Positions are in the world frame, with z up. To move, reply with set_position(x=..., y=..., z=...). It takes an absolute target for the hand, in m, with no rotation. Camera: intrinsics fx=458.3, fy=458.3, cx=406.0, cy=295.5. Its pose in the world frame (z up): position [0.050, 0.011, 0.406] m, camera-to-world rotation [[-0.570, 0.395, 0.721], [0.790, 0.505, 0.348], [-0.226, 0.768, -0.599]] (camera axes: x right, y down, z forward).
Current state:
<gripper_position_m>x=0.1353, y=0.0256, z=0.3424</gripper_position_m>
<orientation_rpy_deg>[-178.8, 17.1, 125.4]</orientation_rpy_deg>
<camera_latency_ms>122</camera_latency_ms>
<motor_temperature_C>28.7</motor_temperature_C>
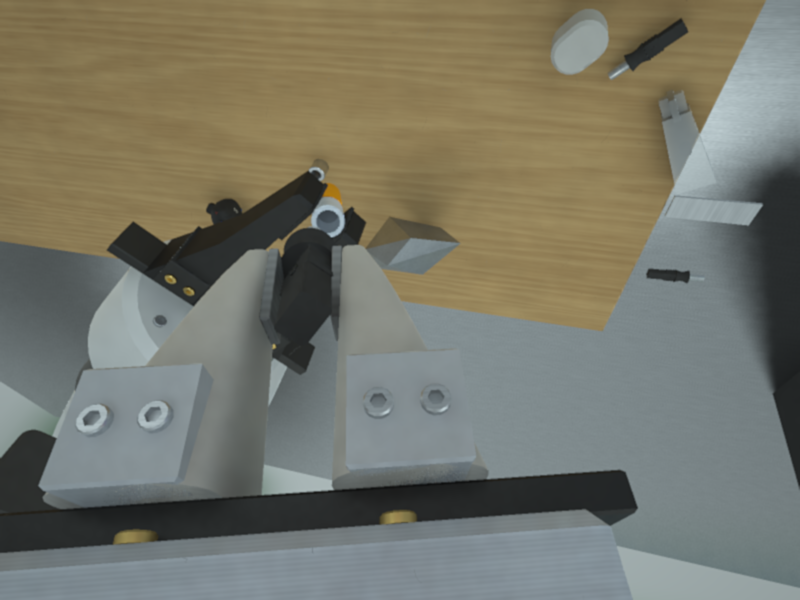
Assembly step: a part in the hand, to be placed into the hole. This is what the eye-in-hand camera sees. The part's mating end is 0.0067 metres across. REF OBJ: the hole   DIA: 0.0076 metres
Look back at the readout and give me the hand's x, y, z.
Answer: x=0.1353, y=0.0256, z=0.3424

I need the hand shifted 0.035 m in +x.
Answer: set_position(x=0.1703, y=0.0256, z=0.3424)
